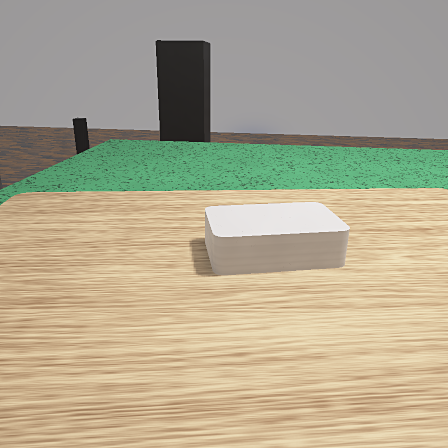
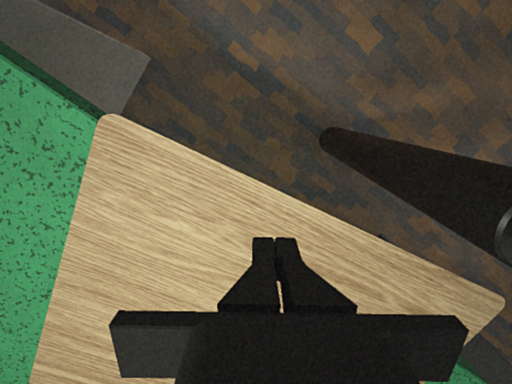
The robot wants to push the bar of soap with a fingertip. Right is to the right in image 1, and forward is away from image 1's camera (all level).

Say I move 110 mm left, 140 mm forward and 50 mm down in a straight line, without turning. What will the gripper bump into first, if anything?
Nothing
